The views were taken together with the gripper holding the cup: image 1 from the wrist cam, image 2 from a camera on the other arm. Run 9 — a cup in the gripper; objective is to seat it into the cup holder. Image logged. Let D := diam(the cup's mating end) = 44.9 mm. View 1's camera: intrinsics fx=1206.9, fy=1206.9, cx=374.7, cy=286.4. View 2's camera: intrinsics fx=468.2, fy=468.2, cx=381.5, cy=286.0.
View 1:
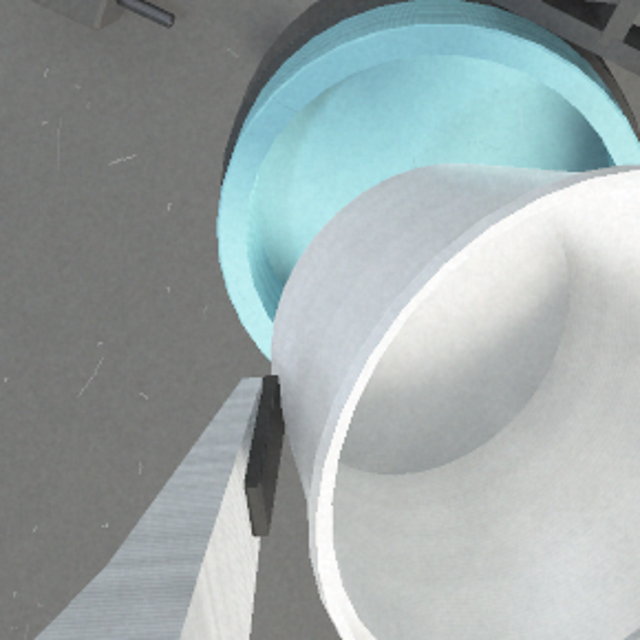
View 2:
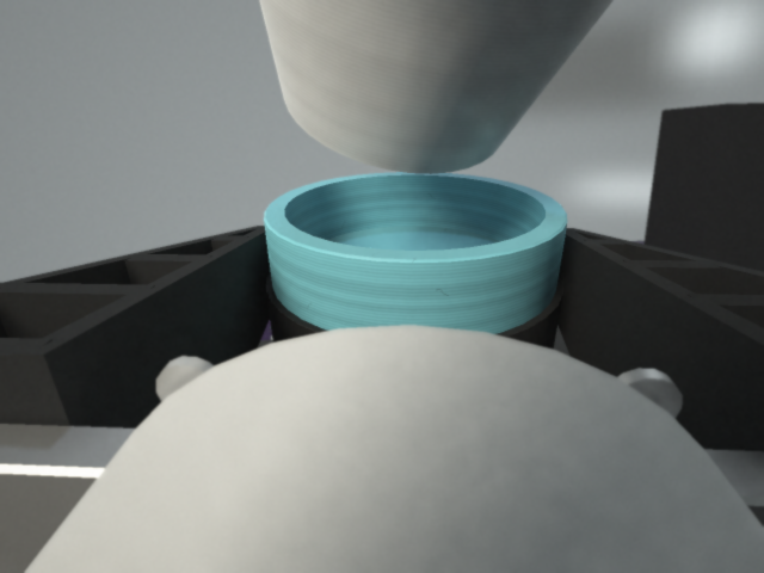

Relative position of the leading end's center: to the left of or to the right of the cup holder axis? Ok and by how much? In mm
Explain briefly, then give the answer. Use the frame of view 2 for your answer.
Leading end at (397, 102), cup holder at (412, 203)
Gap along the axis ≈ 20.8 mm
Pushed straight in, it lands at (396, 203)
Its miss has a component of 15.9 px left
Scale that way ≈ 4.54 px/mm
Offset = 15.9 / 4.54 = 3.5 mm
=> 3.5 mm left
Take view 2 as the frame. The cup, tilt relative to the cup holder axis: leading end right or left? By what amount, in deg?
12° left
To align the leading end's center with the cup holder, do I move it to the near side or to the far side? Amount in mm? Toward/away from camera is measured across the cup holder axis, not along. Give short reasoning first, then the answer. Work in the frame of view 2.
View 2: leading end at (397, 102), cup holder at (412, 203)
View 1: leading end at (429, 327), cup holder at (436, 243)
Let g be the gap along the axis, d the offset away from view 2's camera, and s the offset to the right in view 2
s ≈ -3.5 mm
In view 2 it looks 20.0 mm out along the axis: 0.96 g + 0.28 d = 20.0
In view 1 it looks -1.9 mm across the axis (right is positive): -0.87 d + 0.49 s = -1.9
Solving: g = 20.8 mm, d = 0.2 mm
=> 0.2 mm to the near side
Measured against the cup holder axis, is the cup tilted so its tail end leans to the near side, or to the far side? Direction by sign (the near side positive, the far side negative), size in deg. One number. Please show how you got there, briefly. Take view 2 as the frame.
If it were straight, the cup would be seen about 85° from end-on
It's seen about 61° from end-on
Its tail end leans 85 - 61 = 24° to the near side, so its leading end points to the far side
=> 24
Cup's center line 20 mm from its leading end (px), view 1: (510, 393)
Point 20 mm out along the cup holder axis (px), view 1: (441, 303)
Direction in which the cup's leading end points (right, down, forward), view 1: [-0.44, -0.36, 0.82]
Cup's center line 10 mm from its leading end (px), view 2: (407, 52)
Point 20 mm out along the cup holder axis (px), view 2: (414, 106)
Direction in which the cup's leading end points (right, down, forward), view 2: [-0.17, 0.62, 0.77]
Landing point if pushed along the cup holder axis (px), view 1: (425, 262)
